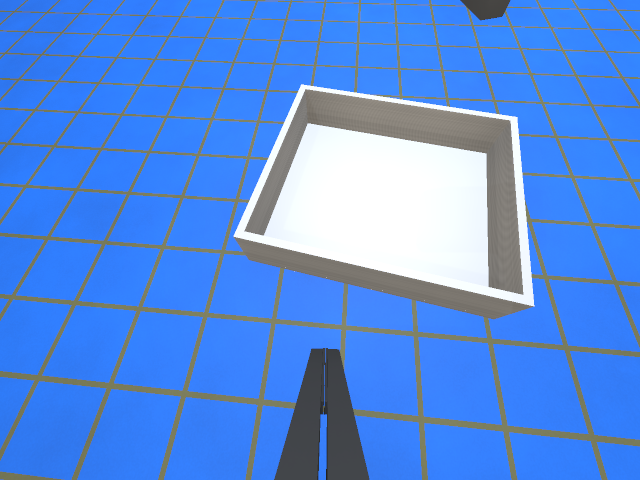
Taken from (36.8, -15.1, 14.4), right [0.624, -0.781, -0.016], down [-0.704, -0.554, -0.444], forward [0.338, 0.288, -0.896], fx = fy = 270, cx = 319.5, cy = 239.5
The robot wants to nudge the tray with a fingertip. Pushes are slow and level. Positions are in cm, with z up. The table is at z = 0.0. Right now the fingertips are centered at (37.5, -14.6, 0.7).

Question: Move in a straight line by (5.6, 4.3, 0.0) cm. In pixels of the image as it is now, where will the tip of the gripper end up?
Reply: (325, 222)

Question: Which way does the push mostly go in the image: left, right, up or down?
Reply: up

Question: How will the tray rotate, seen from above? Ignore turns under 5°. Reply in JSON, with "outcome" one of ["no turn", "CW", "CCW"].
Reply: {"outcome": "CW"}
